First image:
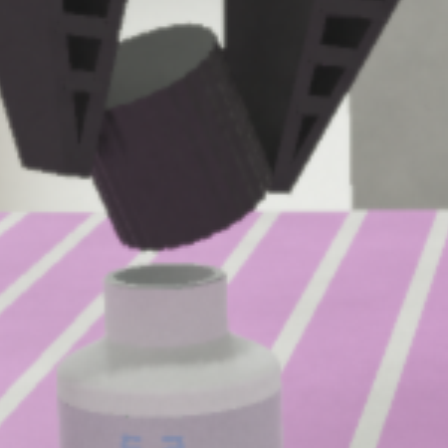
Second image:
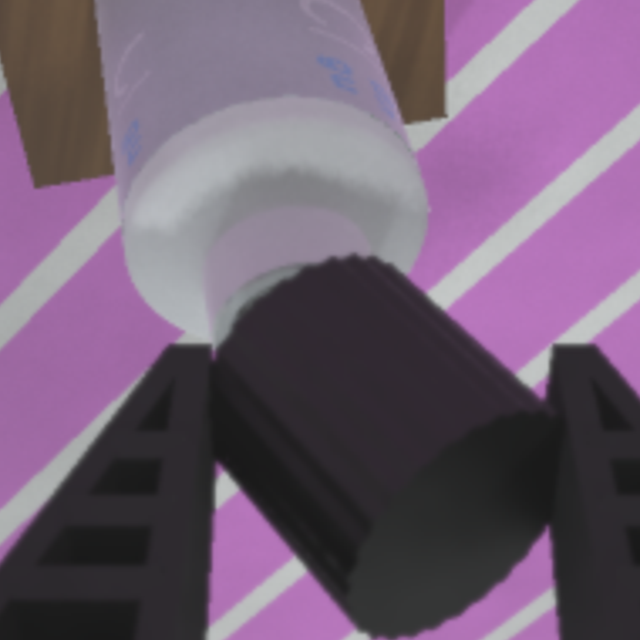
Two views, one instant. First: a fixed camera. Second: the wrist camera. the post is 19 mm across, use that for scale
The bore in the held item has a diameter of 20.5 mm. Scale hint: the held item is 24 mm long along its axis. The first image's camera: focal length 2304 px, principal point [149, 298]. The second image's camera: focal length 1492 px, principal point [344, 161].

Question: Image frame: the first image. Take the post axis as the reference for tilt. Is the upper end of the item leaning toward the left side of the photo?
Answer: Yes
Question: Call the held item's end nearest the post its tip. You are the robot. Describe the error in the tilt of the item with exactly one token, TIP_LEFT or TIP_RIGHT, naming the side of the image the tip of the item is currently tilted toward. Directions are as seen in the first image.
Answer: TIP_RIGHT
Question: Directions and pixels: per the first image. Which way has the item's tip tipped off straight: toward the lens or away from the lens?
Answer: Away from the lens, by 16°.
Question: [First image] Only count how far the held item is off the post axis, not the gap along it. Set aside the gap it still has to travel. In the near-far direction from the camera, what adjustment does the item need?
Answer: Move it farther from the camera.
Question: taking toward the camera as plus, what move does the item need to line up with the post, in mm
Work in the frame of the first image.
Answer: -5.9 mm
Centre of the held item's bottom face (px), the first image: [194, 205]
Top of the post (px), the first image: [164, 274]
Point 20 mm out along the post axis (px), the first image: [159, 145]
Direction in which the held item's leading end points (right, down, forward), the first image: [0.37, 0.82, 0.44]
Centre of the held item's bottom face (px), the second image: [308, 363]
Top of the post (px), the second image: [300, 329]
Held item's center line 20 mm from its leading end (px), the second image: [436, 496]
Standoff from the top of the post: 11.6 mm
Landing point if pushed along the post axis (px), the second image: [288, 280]
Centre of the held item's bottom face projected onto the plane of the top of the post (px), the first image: [197, 281]
